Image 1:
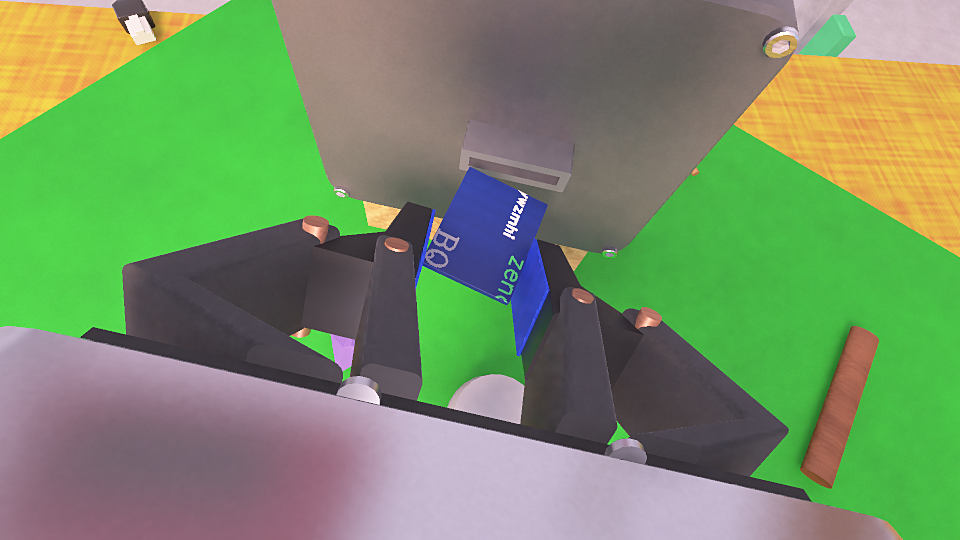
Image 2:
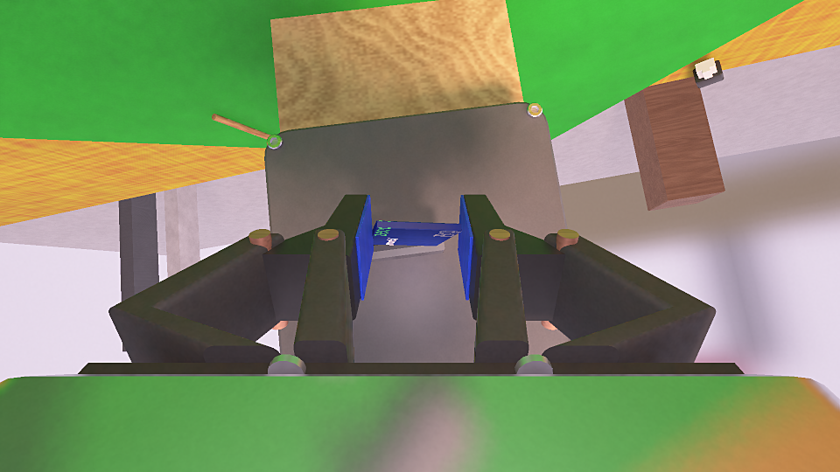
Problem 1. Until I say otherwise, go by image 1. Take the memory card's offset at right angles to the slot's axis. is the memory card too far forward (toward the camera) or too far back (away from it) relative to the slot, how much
too far forward, 0.8 mm
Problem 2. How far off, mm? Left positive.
0.7 mm
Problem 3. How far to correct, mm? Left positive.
-0.7 mm
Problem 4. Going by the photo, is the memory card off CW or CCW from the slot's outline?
It's off 8° CW.
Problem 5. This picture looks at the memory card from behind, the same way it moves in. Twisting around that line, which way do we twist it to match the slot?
Counterclockwise.
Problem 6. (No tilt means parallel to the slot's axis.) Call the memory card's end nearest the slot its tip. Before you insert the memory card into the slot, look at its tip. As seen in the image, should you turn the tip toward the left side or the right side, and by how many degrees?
The left side, 11 degrees
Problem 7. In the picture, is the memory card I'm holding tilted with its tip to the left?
No
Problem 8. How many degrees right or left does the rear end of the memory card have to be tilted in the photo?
11° right.
